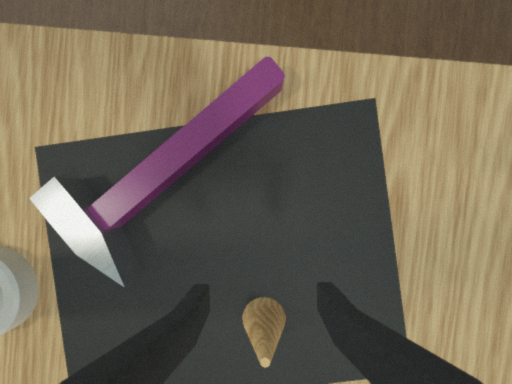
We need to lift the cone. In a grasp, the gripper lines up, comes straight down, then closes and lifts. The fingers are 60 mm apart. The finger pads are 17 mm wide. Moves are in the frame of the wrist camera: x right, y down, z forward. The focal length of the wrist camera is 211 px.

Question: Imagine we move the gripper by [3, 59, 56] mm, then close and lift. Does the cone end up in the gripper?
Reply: No.

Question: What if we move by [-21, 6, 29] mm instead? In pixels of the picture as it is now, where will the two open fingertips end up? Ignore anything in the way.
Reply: [189, 286] and [275, 285]

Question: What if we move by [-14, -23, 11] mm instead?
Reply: [190, 251] and [288, 250]

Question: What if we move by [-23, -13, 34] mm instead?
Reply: [188, 256] and [271, 255]

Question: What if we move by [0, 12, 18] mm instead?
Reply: [215, 303] and [308, 302]

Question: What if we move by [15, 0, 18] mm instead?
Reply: [238, 285] and [331, 283]

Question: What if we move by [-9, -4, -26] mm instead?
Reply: [177, 320] and [314, 318]
